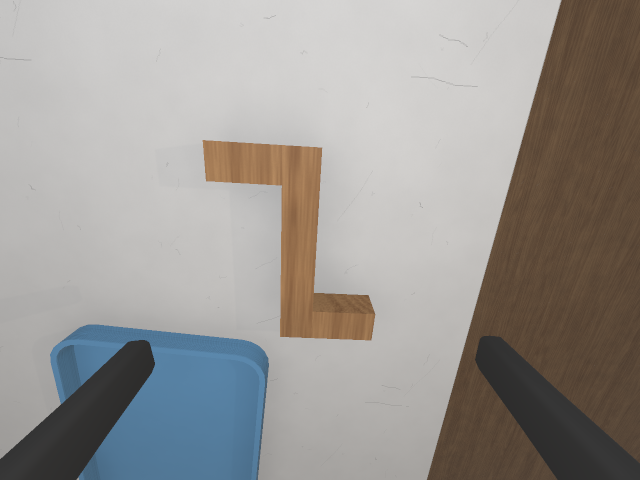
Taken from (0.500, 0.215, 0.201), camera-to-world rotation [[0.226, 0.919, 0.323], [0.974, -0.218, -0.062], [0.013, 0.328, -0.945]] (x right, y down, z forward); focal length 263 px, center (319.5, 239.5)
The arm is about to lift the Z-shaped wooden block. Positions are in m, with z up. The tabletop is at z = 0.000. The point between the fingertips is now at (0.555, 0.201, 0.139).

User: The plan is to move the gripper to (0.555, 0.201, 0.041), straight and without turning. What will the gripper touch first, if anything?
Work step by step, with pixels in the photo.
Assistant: Path of the gripper's tip: (316, 351) to (316, 241)
Height above the table: 0.139 m to 0.041 m
Nothing is in the way.
Answer: Nothing
